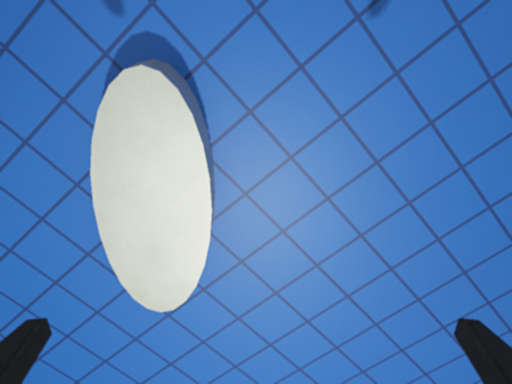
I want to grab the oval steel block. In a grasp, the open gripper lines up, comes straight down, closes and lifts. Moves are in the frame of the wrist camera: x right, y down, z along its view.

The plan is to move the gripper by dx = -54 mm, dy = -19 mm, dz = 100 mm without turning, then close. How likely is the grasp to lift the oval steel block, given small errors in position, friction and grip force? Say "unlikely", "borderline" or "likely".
borderline

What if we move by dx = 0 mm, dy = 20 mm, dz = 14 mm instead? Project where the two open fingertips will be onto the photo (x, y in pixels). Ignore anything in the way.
(77, 376) and (429, 376)
